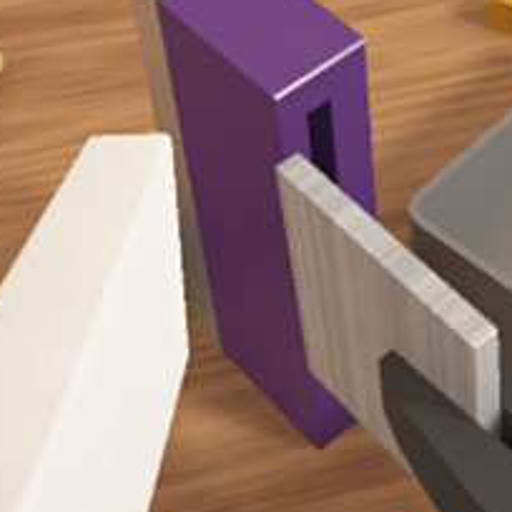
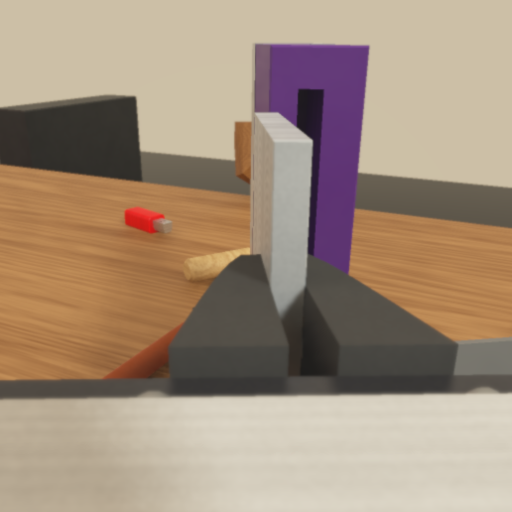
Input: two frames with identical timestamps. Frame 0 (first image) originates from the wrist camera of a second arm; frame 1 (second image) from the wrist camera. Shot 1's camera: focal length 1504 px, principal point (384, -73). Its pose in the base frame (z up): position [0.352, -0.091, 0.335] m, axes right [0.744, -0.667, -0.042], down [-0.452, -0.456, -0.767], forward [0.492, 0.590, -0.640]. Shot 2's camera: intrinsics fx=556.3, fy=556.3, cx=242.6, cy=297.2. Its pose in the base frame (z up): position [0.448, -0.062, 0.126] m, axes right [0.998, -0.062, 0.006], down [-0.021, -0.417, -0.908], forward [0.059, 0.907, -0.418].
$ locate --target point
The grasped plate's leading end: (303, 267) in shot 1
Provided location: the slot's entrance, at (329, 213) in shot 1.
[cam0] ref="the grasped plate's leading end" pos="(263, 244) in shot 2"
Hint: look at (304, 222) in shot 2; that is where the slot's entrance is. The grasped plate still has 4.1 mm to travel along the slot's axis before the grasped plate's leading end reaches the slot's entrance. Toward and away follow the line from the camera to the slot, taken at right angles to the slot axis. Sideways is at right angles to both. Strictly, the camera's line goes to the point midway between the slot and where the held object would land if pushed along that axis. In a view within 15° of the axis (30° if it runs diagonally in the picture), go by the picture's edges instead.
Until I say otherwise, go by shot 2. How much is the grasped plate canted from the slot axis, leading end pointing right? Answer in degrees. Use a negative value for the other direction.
+1

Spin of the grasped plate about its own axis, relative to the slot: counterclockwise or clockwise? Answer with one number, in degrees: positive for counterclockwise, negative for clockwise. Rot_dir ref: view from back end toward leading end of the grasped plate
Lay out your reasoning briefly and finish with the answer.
Across its leading end, its midline runs from (253, 244) to (274, 244)
Matched to the slot, that would run from (253, 244) to (274, 244)
So it's rolled about 0°
Answer: 0

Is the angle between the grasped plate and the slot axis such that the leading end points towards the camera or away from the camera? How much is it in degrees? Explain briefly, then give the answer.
If it were straight, the grasped plate would be seen about 20° from end-on
It's seen about 17° from end-on
Its back end leans 20 - 17 = 3° towards the camera, so its leading end points away from the camera
Answer: Away, 3°
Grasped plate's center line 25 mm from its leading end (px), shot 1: (379, 340)
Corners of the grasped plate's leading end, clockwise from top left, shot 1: (275, 166), (297, 152), (328, 354), (308, 369)
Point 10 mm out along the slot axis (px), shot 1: (360, 240)
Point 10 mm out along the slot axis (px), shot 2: (310, 234)
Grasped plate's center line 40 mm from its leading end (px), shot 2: (276, 304)
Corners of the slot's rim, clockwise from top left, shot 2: (298, 89), (324, 89), (309, 332), (287, 333)
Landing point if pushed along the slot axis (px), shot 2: (262, 239)
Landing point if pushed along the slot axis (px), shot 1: (291, 255)
